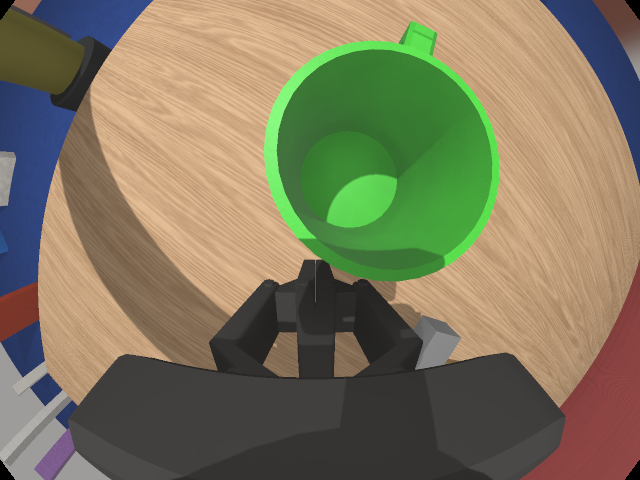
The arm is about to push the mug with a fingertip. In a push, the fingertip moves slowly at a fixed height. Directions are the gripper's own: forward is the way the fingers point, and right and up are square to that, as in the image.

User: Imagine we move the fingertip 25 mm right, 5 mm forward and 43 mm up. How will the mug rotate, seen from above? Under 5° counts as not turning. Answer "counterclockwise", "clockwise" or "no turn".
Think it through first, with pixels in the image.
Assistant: The push goes from (315, 276) to (360, 201).
In the image, it goes mostly up.
The center of mass is at (365, 160). Projected to the push's height, it's at (361, 164).
The push's line passes right of the center of mass.
Pushing up, right of the center of mass, turns it counterclockwise.
Answer: counterclockwise
